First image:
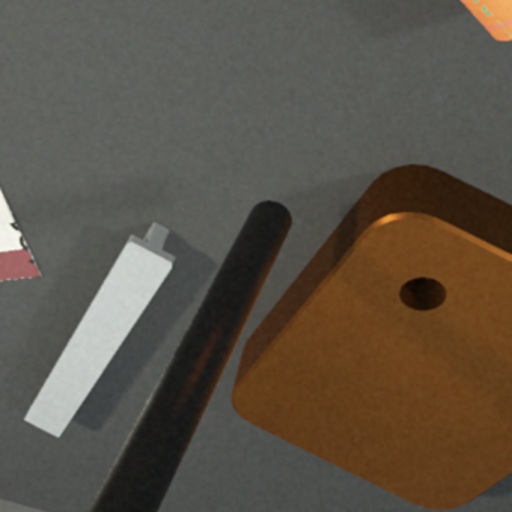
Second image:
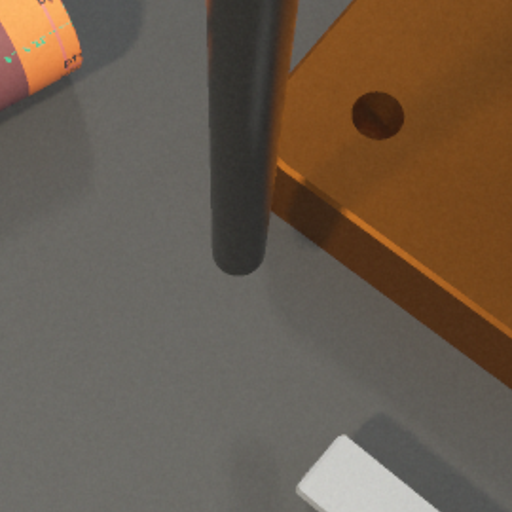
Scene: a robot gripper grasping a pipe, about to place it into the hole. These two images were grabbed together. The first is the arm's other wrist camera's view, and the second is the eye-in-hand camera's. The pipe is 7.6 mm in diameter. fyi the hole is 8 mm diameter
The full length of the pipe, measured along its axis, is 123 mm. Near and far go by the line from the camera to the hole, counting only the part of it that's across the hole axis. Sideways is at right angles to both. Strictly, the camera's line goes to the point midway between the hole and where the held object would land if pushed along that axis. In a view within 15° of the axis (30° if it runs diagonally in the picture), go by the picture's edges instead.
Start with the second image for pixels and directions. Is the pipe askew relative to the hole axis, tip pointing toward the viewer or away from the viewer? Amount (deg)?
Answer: 6.4° away
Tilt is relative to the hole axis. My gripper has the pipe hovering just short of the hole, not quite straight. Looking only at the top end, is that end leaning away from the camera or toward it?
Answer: Toward the camera.
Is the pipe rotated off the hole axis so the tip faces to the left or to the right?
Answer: Right
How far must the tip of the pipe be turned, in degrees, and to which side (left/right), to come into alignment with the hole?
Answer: 3.5 degrees, left
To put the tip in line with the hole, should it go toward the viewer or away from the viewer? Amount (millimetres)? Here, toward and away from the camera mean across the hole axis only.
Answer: 30.0 mm away
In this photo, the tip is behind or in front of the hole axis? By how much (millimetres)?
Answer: 30.0 mm in front
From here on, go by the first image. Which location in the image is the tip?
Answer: (270, 219)
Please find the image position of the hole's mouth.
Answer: (422, 294)
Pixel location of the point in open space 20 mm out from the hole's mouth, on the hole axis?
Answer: (417, 370)
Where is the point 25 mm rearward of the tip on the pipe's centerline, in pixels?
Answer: (230, 298)
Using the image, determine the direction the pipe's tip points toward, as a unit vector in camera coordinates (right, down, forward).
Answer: [0.43, -0.59, 0.68]
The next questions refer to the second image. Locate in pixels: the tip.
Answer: (238, 250)
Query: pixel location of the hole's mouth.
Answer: (377, 115)
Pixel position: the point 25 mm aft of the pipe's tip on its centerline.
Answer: (241, 195)
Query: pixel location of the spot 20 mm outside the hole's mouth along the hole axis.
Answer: (411, 48)
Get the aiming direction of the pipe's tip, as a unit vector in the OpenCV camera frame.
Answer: [0.10, 0.17, 0.98]
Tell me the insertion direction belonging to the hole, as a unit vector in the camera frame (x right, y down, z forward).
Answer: [0.00, 0.25, 0.97]
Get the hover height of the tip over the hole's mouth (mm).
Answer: 3.7
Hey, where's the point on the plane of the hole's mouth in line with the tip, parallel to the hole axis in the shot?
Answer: (235, 259)
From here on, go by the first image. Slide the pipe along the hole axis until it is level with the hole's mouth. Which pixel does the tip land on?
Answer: (273, 207)
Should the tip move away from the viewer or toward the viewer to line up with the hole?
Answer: Away
